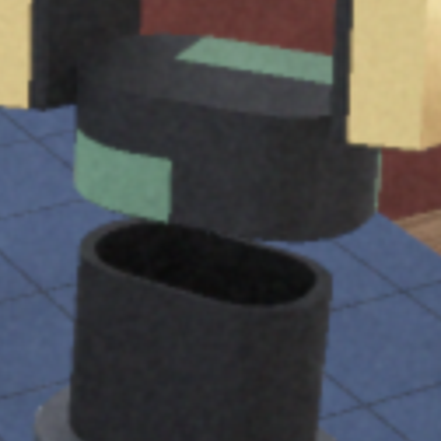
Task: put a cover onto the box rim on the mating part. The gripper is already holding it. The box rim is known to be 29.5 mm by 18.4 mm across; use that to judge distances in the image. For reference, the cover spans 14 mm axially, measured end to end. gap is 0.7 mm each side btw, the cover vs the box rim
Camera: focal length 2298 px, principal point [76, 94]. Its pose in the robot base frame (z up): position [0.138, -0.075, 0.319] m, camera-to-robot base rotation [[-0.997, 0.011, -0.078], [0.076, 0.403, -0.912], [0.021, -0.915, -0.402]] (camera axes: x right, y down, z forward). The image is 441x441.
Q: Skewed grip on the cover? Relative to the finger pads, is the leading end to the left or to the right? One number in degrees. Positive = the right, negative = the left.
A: -6
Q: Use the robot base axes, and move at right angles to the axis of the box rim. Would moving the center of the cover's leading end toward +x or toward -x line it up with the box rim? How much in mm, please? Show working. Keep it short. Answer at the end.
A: Move to the right ≈ -1.4 mm, along [-0.99, 0.17, -0.03]
Move further from the camera ≈ 6.4 mm, along [-0.17, -0.98, -0.07]
x: -1.4 × -0.99 + 6.4 × -0.17 = 0.3 mm
Answer: 0.3 mm +x
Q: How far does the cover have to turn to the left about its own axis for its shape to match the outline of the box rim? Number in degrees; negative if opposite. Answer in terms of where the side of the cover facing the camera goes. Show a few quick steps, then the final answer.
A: Across its leading end, its midline runs from [85, 168] to [370, 221]
Matched to the box rim, that would run from [92, 163] to [364, 226]
So it's rolled about 6° to the right
Answer: 6
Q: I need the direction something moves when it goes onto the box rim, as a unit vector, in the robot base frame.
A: [0.04, 0.06, -1.00]
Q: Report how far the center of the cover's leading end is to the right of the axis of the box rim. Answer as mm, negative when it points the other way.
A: 1.4
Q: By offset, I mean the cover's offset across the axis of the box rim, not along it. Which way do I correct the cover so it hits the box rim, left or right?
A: left
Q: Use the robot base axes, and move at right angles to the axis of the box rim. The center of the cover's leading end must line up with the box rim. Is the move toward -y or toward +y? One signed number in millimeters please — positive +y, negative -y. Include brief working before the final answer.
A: Move to the right ≈ -1.4 mm, along [-0.99, 0.17, -0.03]
Move further from the camera ≈ 6.4 mm, along [-0.17, -0.98, -0.07]
y: -1.4 × 0.17 + 6.4 × -0.98 = -6.5 mm
Answer: -6.5
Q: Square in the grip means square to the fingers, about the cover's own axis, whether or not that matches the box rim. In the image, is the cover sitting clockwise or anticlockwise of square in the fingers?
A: anticlockwise
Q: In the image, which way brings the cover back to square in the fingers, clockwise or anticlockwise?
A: clockwise
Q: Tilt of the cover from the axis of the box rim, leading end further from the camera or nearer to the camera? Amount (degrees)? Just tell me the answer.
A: 1° nearer
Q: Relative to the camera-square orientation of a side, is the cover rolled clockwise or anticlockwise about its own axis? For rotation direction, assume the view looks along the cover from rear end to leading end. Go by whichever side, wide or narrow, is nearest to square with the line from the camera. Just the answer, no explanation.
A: Clockwise
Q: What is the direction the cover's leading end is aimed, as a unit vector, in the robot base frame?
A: [0.01, 0.08, -1.00]
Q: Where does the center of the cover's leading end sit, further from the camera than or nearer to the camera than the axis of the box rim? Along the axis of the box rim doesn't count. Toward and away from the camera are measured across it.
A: Nearer
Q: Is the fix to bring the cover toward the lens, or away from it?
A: Away from the lens, 6.4 mm.
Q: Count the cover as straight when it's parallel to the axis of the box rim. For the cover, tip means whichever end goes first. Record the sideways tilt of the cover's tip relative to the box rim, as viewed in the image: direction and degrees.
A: Right, 2°
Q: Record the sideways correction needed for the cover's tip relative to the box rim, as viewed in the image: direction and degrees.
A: Left, 2°
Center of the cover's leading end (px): [224, 194]
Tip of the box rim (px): [204, 262]
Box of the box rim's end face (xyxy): [79, 217, 332, 312]
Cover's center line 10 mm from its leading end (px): [228, 107]
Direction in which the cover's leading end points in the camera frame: [-0.02, 0.95, 0.32]
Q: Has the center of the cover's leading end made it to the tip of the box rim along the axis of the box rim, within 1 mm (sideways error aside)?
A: No
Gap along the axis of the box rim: 11.2 mm
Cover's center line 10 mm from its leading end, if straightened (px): [231, 108]
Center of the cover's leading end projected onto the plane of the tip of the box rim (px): [215, 287]
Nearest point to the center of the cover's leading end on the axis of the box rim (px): [212, 171]
